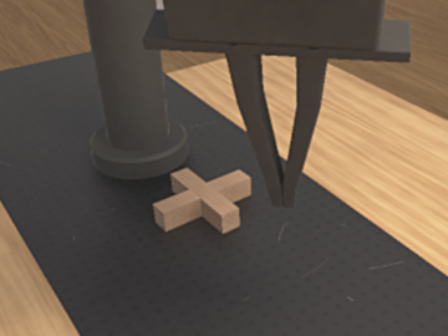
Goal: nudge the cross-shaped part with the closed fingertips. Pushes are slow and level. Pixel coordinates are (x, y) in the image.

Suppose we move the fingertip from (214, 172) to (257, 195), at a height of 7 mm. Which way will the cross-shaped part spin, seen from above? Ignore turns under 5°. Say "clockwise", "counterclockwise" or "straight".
clockwise
